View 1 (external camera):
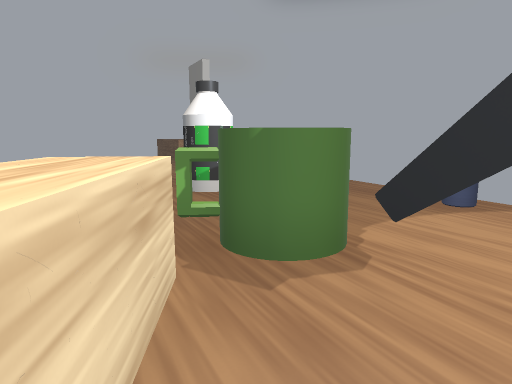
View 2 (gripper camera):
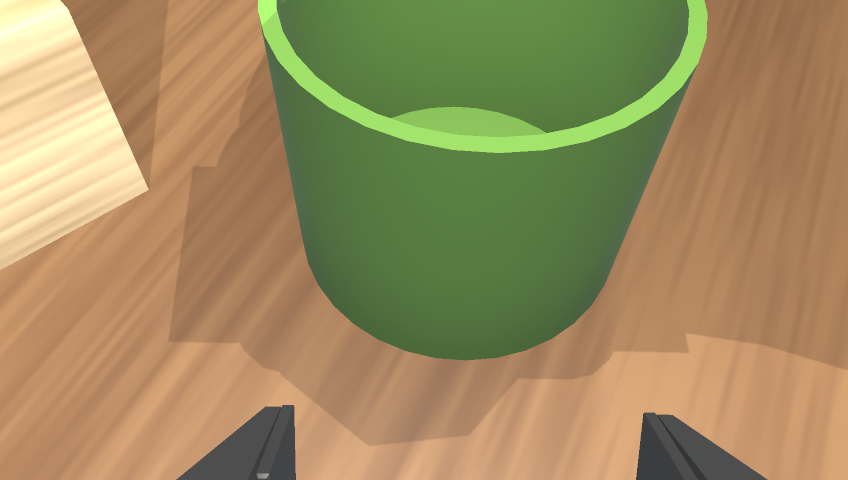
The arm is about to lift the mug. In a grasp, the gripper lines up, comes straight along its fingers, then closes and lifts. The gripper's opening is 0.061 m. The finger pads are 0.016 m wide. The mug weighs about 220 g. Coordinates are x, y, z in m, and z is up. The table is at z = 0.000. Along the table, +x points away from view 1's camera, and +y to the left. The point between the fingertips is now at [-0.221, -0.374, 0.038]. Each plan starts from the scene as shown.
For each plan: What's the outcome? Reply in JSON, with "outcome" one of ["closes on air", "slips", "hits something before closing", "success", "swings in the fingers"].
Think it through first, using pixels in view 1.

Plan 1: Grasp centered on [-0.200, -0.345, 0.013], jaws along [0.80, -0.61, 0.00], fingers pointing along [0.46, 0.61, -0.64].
Open fingertips: [314, 243] and [356, 221]
Their height above the table: 0.013 m
Way in: clear.
The fingers overlap it by 0.008 m from their tips.
They meet a corner or a slope.
That's too steep for friction to hold.
Answer: {"outcome": "slips"}

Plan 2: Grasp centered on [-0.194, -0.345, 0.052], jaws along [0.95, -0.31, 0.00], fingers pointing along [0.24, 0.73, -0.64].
Open fingertips: [333, 172] and [342, 163]
Their height above the table: 0.052 m
Way in: a finger hits the mug at [343, 148].
Answer: {"outcome": "hits something before closing"}
